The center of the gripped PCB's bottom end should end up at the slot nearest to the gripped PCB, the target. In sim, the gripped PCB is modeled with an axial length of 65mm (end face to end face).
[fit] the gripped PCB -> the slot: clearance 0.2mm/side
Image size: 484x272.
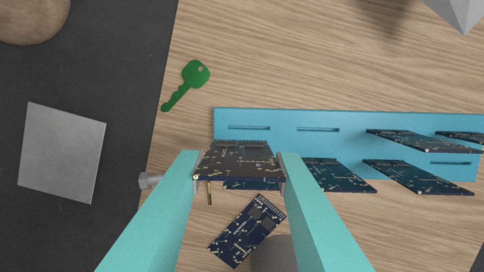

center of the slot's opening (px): (249, 127)
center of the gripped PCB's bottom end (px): (240, 141)
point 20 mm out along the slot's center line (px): (250, 132)
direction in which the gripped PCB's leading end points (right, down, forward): [0.01, -0.17, 0.99]
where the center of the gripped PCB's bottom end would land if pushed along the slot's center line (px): (240, 129)
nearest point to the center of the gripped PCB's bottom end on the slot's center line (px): (251, 139)
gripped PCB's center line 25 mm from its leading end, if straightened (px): (239, 151)
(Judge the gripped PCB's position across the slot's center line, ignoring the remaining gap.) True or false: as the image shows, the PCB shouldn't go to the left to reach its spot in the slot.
True
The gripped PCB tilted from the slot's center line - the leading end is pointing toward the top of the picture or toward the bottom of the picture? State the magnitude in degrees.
1 degree down
